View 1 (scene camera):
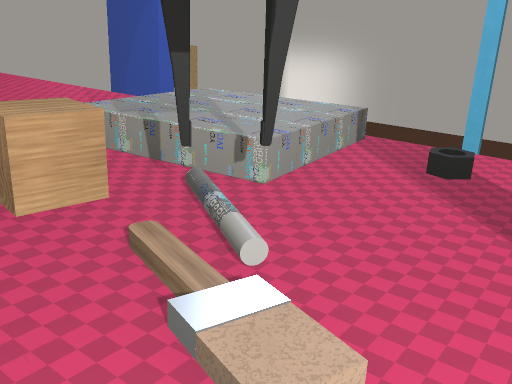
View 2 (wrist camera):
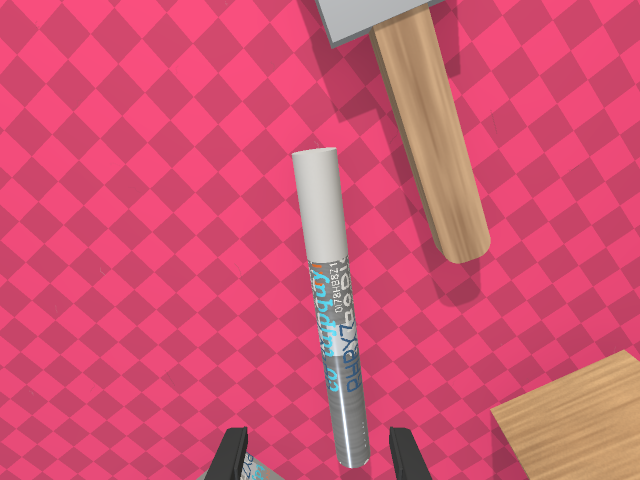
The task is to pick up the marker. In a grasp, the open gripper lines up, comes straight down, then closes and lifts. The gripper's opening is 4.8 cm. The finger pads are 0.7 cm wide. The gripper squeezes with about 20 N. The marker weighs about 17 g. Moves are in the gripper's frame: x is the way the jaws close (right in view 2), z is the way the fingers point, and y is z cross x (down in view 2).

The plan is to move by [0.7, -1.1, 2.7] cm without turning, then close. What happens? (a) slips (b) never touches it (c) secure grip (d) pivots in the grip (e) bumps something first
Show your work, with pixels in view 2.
Open fingertips: [275, 359] and [396, 359]
Their height above the table: 1.8 cm
Way in: clear.
Between the pads: nothing. They close 0.2 cm short of it.
Answer: b

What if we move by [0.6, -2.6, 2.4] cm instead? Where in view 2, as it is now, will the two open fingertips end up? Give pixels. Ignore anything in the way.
[271, 328] and [398, 328]

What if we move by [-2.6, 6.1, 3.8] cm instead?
[214, 472] and [314, 472]

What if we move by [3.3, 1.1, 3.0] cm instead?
[338, 399] and [452, 399]

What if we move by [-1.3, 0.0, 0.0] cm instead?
[210, 433] and [352, 434]
